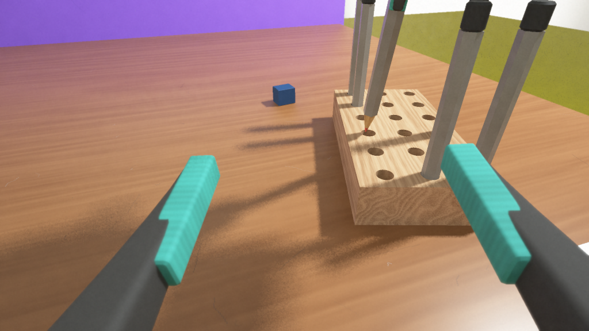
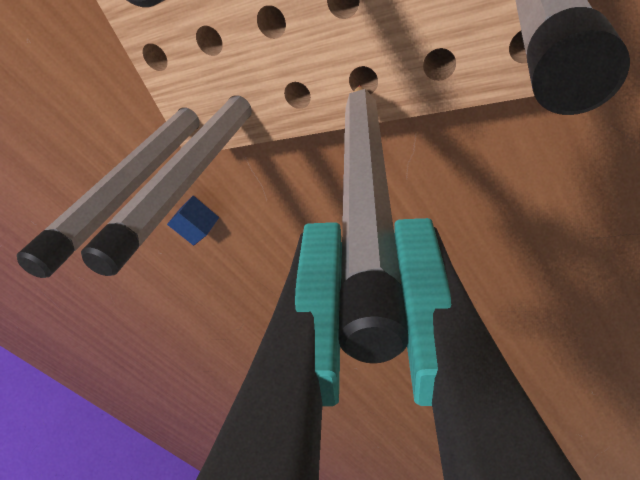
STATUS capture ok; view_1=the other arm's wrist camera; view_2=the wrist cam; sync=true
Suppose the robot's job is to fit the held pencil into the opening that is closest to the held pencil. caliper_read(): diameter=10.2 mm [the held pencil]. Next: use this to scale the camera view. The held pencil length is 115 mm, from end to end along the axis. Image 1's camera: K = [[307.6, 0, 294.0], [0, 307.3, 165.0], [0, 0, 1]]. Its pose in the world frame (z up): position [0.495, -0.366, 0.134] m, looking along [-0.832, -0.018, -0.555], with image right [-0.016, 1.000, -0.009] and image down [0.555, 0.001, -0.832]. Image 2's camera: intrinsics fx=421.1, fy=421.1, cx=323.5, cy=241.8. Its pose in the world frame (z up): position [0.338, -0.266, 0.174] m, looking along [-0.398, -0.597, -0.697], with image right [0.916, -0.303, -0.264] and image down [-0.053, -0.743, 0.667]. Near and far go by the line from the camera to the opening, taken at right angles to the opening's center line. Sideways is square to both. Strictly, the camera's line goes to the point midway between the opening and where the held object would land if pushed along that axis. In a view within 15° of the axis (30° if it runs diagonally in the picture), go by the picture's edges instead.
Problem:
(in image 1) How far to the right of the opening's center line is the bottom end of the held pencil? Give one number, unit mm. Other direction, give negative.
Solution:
-2.0
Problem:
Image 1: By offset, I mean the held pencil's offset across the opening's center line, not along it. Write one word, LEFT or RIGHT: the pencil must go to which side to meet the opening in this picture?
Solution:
RIGHT
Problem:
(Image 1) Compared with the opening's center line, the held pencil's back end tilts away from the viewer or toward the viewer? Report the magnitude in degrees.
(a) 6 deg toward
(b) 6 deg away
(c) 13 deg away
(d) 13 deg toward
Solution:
d
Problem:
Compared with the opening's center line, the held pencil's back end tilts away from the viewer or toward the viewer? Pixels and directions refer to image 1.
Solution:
Toward
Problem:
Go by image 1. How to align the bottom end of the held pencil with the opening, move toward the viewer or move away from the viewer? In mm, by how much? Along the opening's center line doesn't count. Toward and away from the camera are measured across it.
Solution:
1.4 mm toward
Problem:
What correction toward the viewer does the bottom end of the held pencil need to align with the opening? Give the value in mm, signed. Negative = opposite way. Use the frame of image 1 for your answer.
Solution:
1.4
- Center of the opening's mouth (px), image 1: x=368, y=132
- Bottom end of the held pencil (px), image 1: x=365, y=131
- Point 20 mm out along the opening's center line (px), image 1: x=371, y=107
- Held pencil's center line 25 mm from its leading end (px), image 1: x=372, y=103
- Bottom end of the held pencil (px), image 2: x=359, y=87
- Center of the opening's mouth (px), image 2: x=363, y=81
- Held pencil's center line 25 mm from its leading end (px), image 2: x=360, y=113
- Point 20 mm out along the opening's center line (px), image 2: x=351, y=106
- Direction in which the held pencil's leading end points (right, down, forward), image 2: [0.05, -0.61, 0.79]
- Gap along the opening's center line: 0.3 mm
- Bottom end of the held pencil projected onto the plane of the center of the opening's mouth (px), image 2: x=359, y=86
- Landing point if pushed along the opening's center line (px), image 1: x=365, y=131
